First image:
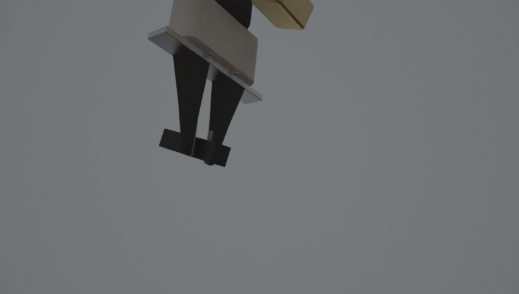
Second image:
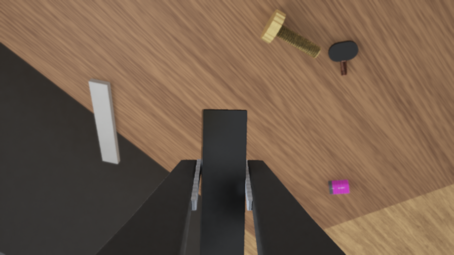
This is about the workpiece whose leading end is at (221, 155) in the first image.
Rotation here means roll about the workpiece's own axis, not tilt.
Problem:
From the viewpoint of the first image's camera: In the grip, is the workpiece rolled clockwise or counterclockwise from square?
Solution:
counterclockwise
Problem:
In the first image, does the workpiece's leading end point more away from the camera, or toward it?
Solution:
toward
